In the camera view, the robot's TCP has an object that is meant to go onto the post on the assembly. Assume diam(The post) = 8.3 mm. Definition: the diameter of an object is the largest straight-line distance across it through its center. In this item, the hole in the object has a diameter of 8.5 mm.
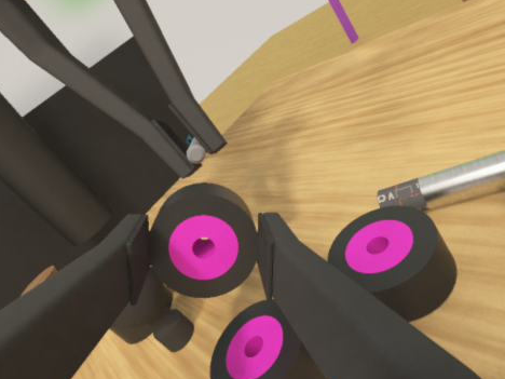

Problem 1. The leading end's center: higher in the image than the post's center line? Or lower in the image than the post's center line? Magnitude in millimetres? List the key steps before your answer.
Leading end at x=204, y=229, post at x=196, y=154
Gap along the axis ≈ 11.5 mm
Pushed straight on, it lands at x=205, y=220
Its miss has a component of 65.9 px toward the bottom of the picture
Scale that way ≈ 2.21 px/mm
Offset = 65.9 / 2.21 = 29.8 mm
=> Lower, 29.8 mm
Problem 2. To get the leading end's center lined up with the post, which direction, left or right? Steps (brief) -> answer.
Leading end at x=204, y=229, post at x=196, y=154
Gap along the axis ≈ 11.5 mm
Pushed straight on, it lands at x=205, y=220
Its miss has a component of 7.8 px right
Scale that way ≈ 2.29 px/mm
Offset = 7.8 / 2.29 = 3.4 mm
=> Left
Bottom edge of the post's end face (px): x=196, y=160
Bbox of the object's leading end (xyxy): [155, 182, 253, 274]
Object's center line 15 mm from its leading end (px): x=204, y=244
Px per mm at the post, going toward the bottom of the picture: 2.3
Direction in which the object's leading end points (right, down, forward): [-0.07, -0.24, 0.97]
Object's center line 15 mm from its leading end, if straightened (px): x=203, y=244
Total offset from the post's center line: 30.0 mm
